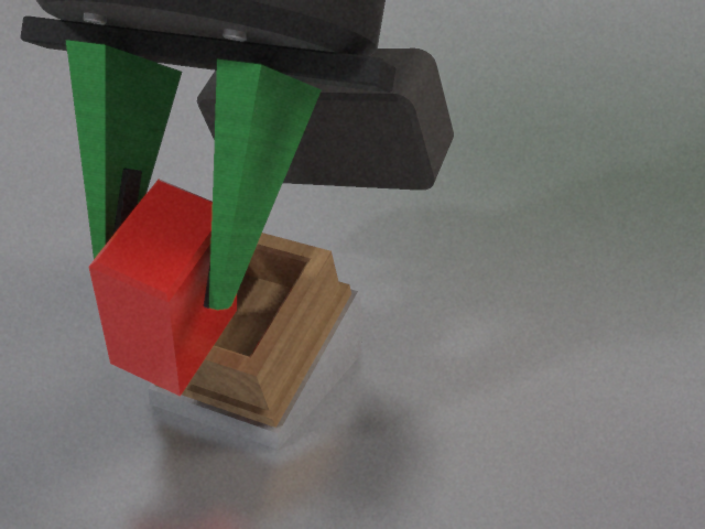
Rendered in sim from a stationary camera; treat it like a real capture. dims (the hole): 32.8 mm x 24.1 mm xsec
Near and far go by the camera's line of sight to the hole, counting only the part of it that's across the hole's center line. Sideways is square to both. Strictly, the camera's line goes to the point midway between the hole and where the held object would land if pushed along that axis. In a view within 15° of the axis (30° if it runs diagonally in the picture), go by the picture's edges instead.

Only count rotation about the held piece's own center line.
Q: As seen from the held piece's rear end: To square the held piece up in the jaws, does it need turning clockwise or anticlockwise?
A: Anticlockwise
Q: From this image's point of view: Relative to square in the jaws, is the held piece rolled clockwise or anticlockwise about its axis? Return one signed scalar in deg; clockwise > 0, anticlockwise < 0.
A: +5
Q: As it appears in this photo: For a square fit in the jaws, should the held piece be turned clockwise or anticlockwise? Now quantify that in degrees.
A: Anticlockwise, 5°
